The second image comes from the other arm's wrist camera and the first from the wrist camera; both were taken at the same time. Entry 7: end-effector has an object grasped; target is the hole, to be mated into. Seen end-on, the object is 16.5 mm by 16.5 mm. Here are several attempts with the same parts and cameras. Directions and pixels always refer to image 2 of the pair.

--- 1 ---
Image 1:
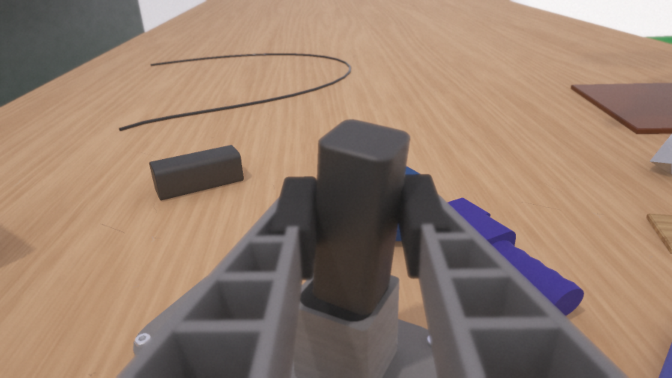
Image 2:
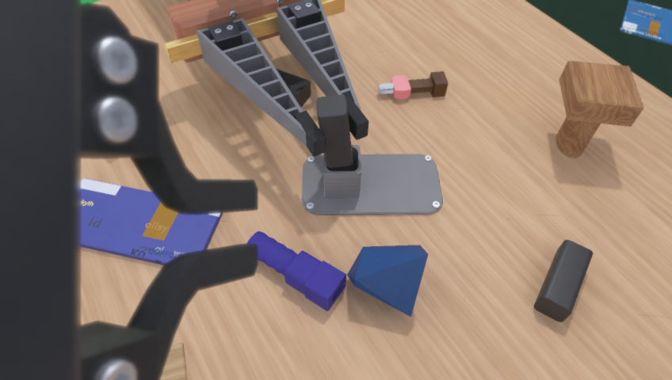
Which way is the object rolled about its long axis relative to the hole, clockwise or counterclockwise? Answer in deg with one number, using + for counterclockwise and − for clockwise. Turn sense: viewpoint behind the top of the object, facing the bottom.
2
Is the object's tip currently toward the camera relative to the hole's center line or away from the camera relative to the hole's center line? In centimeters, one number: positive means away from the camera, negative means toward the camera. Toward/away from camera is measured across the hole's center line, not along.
0.0

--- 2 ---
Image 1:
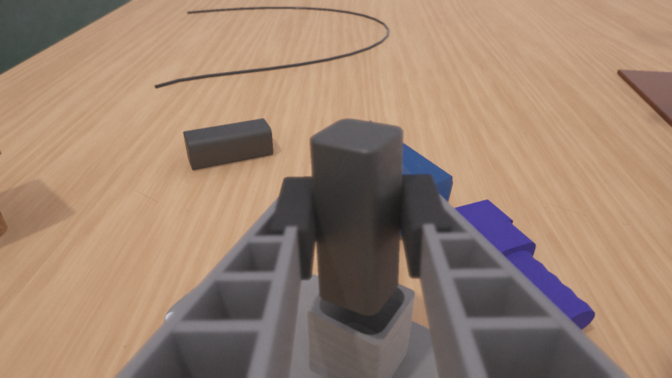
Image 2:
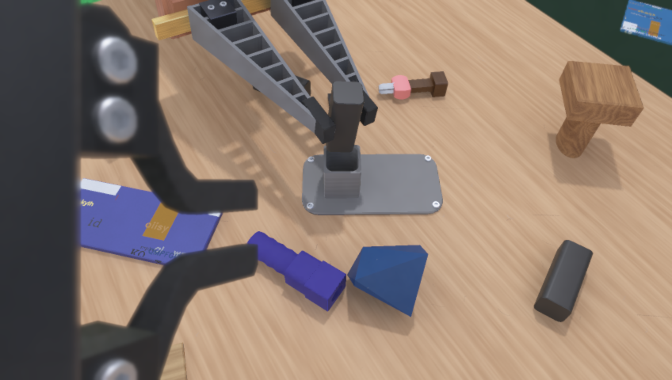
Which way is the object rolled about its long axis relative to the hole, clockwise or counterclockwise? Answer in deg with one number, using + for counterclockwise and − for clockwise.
2
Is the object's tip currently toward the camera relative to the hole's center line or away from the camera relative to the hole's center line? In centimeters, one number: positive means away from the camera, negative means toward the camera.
0.5

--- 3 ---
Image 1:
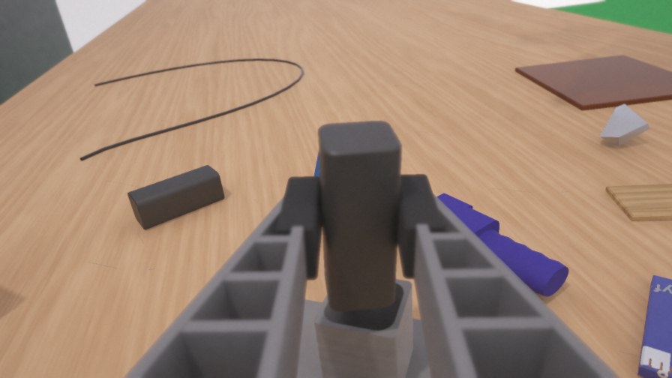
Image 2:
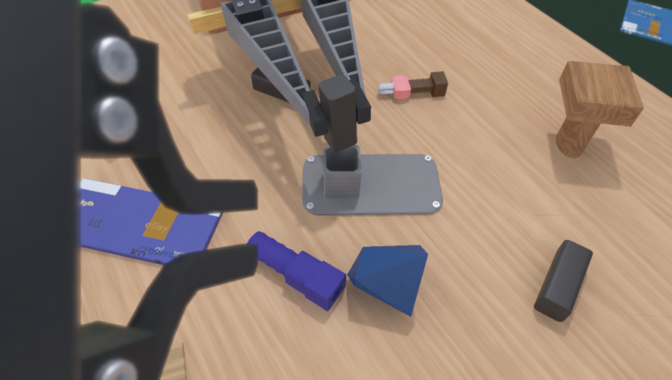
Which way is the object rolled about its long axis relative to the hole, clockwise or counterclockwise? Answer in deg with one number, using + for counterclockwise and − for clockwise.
26
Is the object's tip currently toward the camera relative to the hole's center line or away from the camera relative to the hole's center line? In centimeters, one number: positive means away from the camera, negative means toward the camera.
0.6
